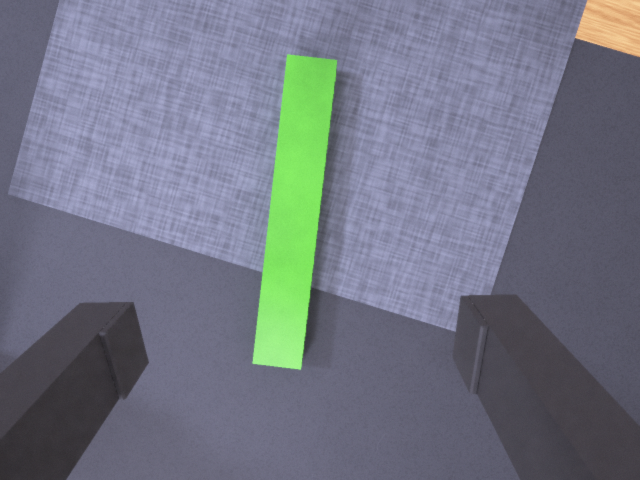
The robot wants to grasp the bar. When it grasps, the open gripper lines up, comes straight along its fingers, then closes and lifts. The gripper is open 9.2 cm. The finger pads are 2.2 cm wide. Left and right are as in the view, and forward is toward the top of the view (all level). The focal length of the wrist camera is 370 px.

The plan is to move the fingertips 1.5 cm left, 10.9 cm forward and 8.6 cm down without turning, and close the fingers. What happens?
The fingers miss it, and close on air.

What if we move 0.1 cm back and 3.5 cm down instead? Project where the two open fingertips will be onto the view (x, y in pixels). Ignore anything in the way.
[186, 308] and [424, 304]

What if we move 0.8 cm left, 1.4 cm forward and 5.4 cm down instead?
[184, 265] and [394, 260]

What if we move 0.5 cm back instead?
[142, 350] and [455, 345]

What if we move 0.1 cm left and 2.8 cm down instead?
[176, 310] and [426, 305]

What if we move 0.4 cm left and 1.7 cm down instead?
[156, 318] and [427, 313]

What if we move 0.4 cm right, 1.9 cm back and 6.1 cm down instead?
[217, 336] and [417, 332]
